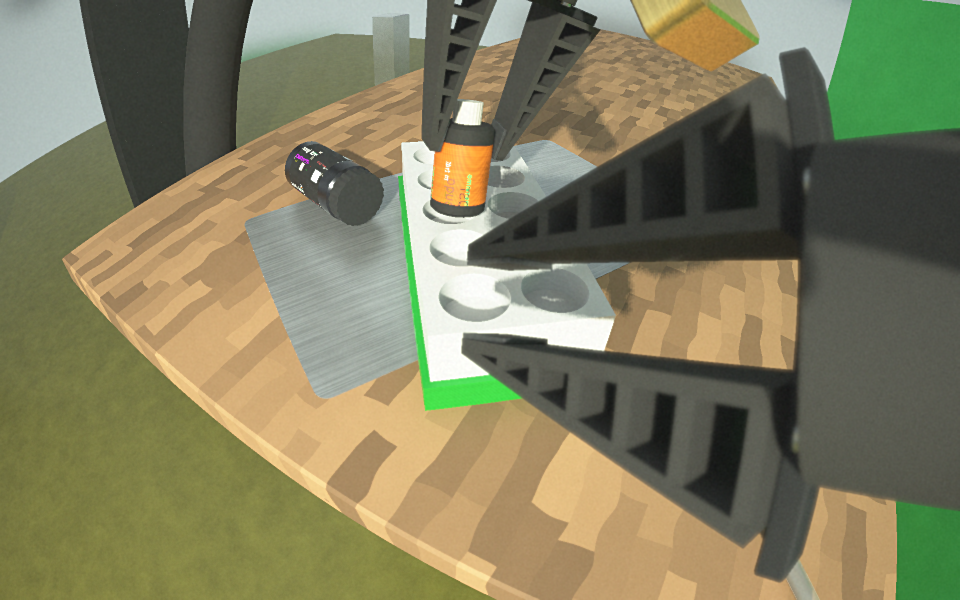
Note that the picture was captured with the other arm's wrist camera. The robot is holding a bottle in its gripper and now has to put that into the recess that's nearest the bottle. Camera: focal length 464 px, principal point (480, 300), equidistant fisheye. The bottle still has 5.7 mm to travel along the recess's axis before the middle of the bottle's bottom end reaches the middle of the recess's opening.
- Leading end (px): (456, 209)
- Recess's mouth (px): (450, 208)
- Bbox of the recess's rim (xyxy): [422, 195, 478, 224]
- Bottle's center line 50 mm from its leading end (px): (466, 124)
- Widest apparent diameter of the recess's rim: 56 px
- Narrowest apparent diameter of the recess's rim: 29 px
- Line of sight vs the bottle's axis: 71°
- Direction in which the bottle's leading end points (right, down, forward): [-0.12, 0.86, 0.50]
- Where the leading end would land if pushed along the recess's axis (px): (456, 217)
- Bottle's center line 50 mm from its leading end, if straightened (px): (458, 128)
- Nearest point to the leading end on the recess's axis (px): (450, 200)

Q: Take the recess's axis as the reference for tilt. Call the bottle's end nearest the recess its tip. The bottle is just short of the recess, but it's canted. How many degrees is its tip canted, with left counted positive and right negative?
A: +5°

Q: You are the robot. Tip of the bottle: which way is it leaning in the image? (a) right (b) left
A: b

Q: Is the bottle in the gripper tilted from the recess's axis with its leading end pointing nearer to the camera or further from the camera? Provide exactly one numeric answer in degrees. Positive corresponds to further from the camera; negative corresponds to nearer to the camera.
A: -12

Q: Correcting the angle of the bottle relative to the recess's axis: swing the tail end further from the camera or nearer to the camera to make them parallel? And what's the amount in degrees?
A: Nearer, 12°

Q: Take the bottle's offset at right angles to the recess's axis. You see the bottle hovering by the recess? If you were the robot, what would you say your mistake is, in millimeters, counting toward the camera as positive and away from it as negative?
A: +9.7 mm

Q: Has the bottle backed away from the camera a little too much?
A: No

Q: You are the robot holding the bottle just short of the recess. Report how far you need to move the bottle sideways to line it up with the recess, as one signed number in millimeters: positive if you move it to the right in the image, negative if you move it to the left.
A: -3.6 mm

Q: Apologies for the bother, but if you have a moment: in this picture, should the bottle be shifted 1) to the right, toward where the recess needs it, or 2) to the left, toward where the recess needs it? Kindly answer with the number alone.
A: 2
